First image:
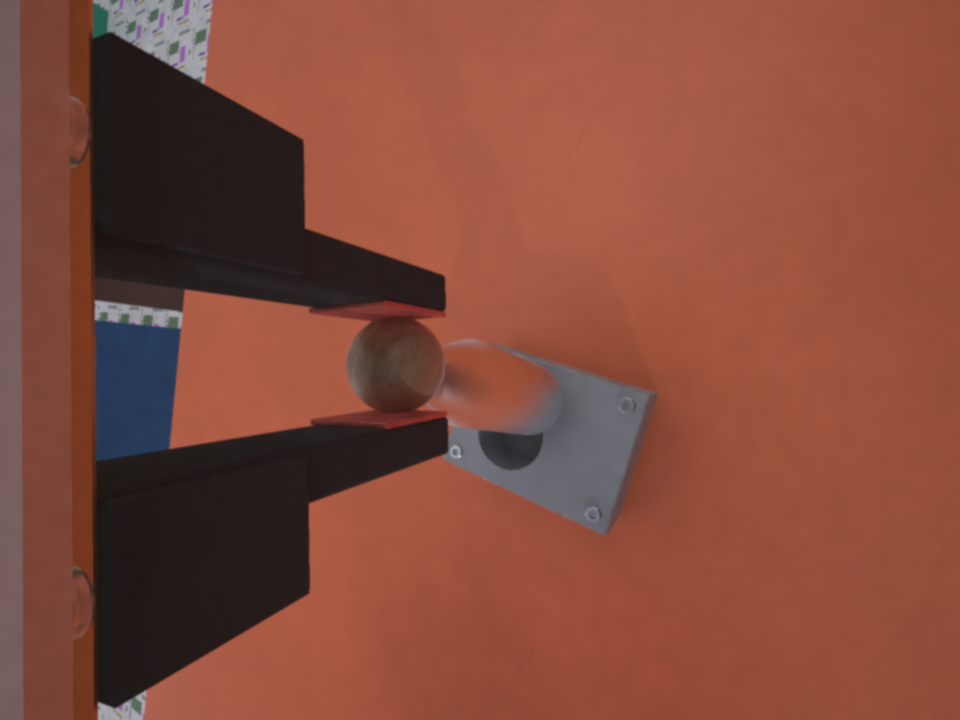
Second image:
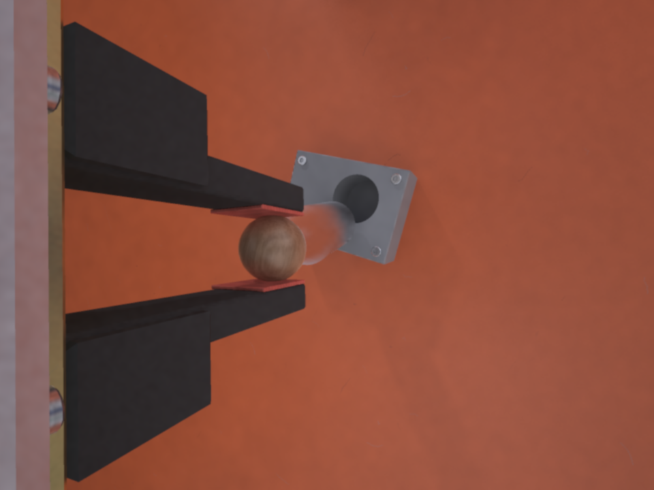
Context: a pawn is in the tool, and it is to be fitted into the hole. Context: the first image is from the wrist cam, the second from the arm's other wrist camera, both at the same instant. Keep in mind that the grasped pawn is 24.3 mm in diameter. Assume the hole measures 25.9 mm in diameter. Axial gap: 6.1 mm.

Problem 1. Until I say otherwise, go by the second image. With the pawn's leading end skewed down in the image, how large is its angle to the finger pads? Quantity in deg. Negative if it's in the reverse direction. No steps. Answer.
-11
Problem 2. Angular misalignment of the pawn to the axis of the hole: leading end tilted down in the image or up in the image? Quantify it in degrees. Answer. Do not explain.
up, 7 degrees
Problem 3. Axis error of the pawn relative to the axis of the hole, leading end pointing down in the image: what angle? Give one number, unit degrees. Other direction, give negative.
-7
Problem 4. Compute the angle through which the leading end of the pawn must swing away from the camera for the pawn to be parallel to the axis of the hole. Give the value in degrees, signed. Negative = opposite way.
-7
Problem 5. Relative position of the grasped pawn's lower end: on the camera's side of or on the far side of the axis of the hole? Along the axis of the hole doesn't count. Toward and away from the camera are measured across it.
far side
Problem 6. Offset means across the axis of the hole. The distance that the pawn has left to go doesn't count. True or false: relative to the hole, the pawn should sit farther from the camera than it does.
False
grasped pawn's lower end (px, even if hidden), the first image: (530, 399)
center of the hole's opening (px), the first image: (509, 434)
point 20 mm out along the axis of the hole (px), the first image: (484, 440)
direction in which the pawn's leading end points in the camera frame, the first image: [0.55, 0.19, 0.82]
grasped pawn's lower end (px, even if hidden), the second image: (332, 224)
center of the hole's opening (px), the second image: (355, 198)
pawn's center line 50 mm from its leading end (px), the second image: (293, 240)
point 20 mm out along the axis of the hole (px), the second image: (340, 194)
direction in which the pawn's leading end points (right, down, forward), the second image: [0.32, -0.18, 0.93]
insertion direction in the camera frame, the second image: [0.42, -0.04, 0.91]
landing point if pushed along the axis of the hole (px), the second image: (337, 224)
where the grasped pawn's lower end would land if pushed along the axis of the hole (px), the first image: (536, 398)
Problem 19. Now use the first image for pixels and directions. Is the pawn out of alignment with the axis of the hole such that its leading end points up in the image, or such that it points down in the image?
down
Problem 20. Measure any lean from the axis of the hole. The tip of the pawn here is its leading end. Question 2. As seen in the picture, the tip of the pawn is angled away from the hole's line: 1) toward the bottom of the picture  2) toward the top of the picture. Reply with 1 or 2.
1
